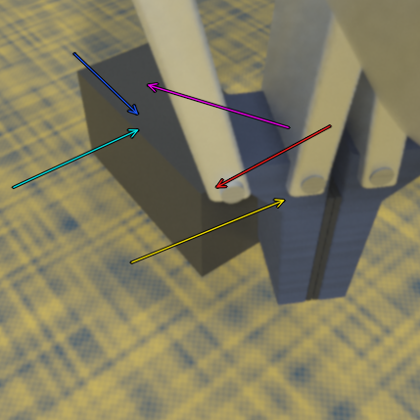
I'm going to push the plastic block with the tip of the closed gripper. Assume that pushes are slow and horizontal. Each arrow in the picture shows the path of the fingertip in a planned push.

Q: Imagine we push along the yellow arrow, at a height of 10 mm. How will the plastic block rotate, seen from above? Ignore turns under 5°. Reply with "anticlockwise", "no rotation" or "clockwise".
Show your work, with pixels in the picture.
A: The push goes from (131, 262) to (283, 200).
In the picture, it goes mostly right.
The center of mass is at (178, 149). Projected to the push's height, it's at (178, 167).
The push's line passes below the center of mass.
Pushing right, below the center of mass, turns it counterclockwise.
Answer: anticlockwise
